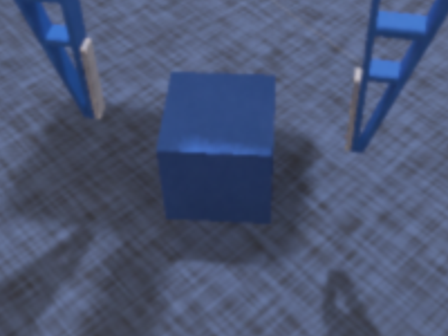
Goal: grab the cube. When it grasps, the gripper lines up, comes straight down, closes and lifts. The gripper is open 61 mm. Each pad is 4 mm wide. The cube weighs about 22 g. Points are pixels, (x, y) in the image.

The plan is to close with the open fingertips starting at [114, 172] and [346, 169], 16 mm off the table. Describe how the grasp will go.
It's held firmly, and lifts cleanly.
